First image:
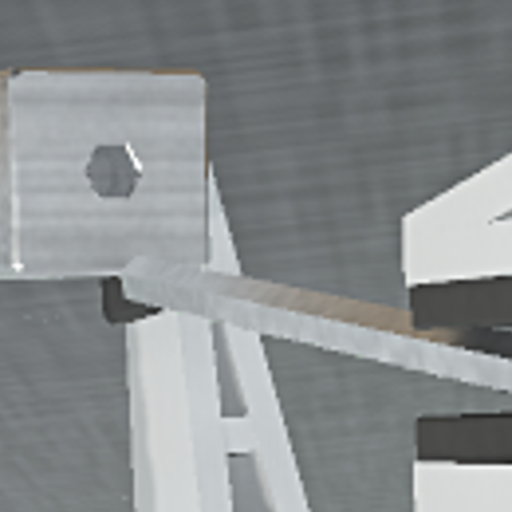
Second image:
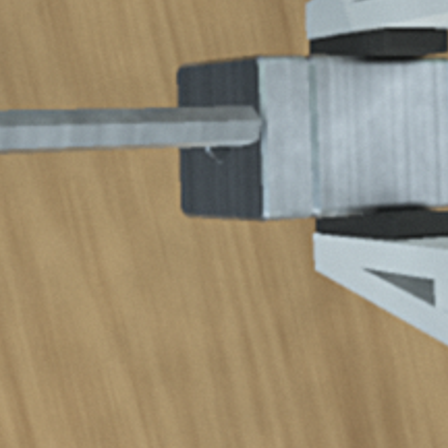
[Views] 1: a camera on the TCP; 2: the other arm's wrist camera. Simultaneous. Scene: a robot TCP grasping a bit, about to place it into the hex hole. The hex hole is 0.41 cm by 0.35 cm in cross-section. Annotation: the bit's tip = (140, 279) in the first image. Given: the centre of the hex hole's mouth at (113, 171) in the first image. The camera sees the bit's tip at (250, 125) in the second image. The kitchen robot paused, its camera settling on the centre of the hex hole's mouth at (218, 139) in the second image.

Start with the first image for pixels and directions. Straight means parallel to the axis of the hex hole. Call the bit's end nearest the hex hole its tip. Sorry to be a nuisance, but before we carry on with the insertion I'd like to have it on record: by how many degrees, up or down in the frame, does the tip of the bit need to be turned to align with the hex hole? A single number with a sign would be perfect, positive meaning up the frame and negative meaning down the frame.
-6°
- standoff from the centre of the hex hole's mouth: 1.7 mm
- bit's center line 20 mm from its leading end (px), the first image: (273, 309)
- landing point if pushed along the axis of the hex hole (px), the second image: (266, 125)
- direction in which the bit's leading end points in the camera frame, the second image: [0.77, -0.01, 0.64]
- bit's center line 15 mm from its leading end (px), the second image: (111, 129)
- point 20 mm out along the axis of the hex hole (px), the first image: (242, 154)

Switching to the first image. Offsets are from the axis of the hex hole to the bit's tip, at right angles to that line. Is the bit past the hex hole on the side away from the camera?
Yes

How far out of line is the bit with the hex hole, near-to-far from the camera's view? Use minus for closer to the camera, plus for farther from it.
+0.6 mm
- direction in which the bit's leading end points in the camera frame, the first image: [-0.45, -0.10, 0.89]
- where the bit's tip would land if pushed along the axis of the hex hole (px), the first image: (130, 280)

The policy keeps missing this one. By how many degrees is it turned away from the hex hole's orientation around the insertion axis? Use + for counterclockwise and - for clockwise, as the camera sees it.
-17°

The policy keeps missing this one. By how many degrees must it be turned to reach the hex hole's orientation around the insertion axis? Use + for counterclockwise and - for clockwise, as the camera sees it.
17°
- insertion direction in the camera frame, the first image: [-0.45, 0.01, 0.89]

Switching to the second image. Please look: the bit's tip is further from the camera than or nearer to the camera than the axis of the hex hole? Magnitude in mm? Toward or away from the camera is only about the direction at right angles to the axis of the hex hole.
7.6 mm nearer

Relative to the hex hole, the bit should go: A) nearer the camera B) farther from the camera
B
